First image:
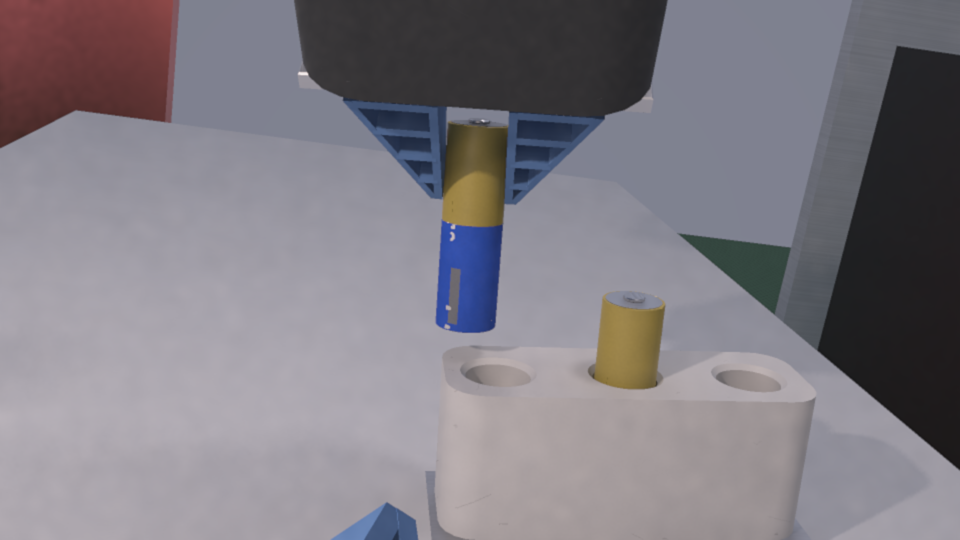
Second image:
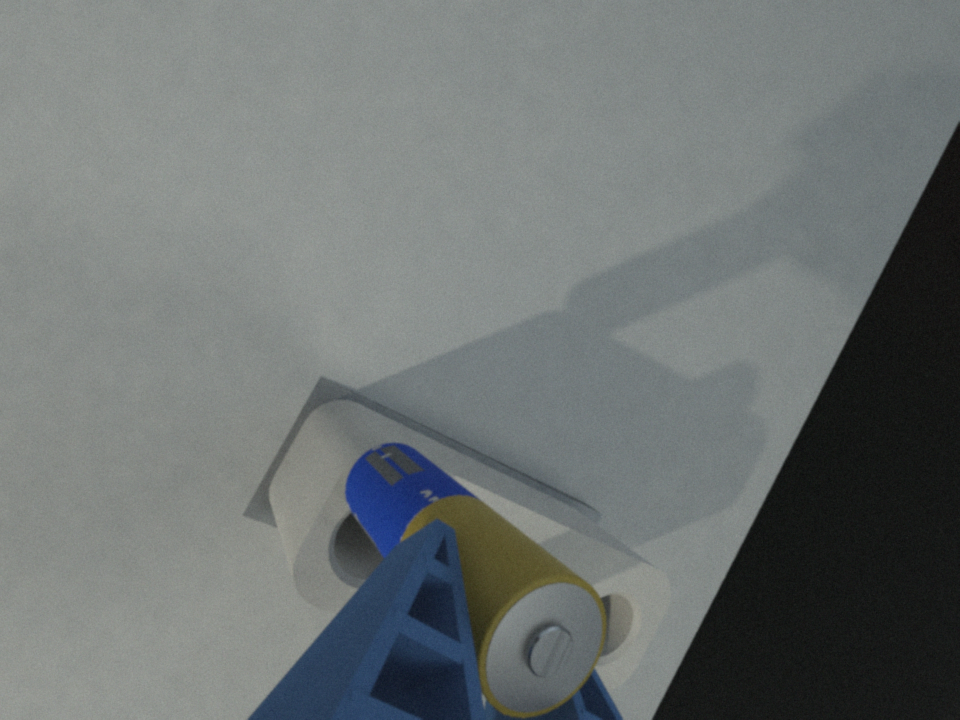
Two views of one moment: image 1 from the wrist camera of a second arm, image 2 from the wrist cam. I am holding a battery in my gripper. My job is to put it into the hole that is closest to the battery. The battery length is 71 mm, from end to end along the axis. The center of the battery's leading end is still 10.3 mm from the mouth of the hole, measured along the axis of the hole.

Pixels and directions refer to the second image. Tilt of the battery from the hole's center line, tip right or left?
left
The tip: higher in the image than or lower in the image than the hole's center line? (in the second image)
higher
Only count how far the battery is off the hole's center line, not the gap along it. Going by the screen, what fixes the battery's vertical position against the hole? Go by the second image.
Bring it lower
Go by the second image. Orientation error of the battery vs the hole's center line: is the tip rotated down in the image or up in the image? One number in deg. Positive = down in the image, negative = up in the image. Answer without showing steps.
+2
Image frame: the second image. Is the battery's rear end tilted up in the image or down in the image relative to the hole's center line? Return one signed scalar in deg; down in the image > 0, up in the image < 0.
-2
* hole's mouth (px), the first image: [498, 371]
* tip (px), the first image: [465, 324]
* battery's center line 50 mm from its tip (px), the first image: [475, 182]
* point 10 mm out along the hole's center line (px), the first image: [500, 343]
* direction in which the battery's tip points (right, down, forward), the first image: [-0.07, 0.97, 0.23]
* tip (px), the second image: [388, 485]
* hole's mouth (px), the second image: [378, 543]
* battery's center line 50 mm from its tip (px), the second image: [482, 581]
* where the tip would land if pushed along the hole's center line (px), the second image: [377, 470]
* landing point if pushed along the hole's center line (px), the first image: [463, 352]
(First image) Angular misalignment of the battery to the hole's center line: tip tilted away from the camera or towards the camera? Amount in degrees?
towards, 3 degrees
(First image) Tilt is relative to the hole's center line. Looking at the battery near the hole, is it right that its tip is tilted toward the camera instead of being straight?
Yes
